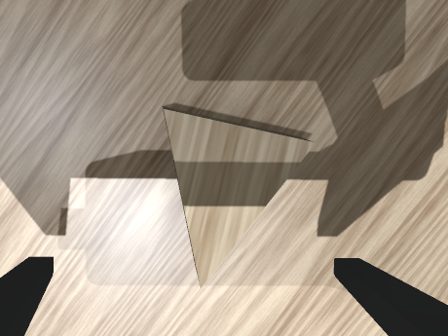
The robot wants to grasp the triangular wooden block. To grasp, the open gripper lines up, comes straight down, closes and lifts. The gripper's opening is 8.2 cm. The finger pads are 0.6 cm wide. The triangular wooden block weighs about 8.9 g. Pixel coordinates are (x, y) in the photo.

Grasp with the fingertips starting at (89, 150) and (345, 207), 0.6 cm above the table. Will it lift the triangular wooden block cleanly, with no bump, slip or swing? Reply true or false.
true
